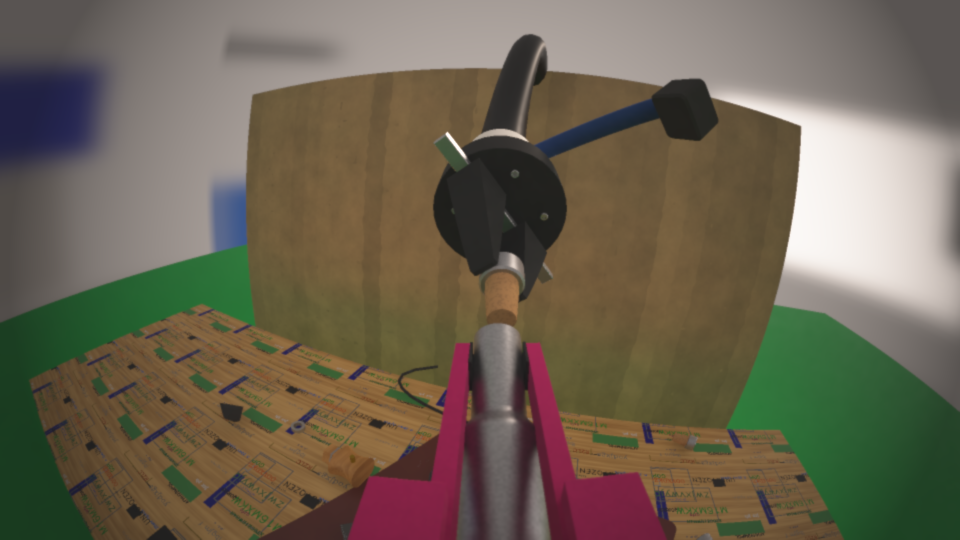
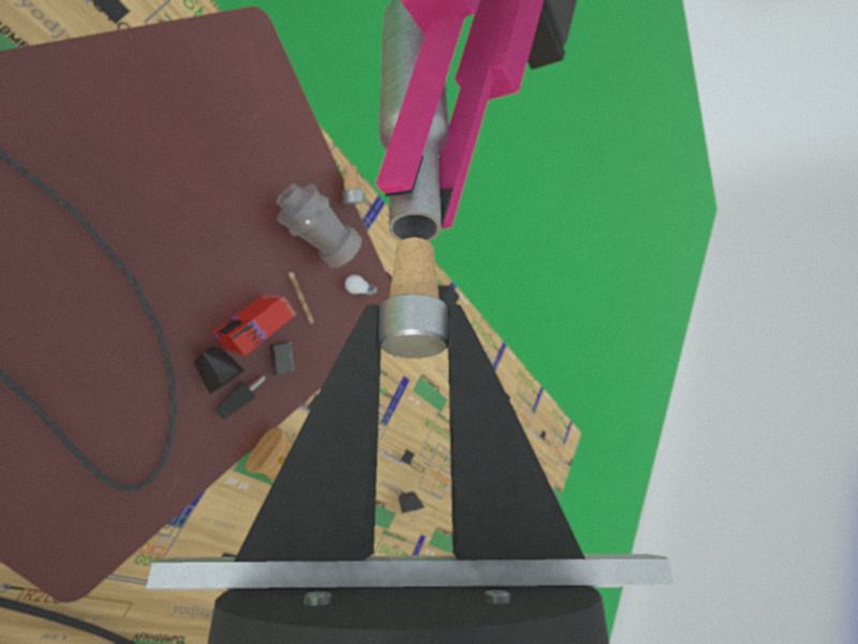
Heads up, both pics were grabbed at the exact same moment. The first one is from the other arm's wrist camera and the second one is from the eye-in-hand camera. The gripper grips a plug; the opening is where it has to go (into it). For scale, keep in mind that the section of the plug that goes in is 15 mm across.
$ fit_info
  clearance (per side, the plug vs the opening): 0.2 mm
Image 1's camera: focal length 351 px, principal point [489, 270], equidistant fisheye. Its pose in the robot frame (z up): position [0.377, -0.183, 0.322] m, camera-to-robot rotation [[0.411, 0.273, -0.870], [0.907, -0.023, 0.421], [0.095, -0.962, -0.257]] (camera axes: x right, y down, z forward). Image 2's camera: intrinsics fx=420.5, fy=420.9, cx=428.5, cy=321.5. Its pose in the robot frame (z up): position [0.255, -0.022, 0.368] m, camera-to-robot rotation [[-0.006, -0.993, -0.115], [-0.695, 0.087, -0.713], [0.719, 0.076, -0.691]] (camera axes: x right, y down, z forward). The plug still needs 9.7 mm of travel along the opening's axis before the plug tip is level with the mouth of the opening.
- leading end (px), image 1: [501, 320]
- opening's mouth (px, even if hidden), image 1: [497, 339]
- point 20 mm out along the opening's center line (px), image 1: [496, 305]
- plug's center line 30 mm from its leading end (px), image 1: [501, 274]
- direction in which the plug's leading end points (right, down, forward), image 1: [-0.03, 0.59, -0.80]
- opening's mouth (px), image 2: [414, 228]
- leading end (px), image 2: [414, 249]
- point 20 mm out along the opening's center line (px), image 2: [415, 279]
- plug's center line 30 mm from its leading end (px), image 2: [413, 332]
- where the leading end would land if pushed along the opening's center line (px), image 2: [414, 224]
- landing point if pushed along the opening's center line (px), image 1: [502, 337]

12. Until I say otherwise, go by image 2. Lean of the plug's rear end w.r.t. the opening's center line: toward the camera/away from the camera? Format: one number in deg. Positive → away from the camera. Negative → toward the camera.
-1

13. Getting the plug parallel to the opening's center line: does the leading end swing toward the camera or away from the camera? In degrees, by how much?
toward, 1°

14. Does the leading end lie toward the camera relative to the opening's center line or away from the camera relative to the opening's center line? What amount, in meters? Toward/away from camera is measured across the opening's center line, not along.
toward, 0.0022 m

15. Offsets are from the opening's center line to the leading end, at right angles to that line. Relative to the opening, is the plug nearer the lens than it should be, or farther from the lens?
Nearer

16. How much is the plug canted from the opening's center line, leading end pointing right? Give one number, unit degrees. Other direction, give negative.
1
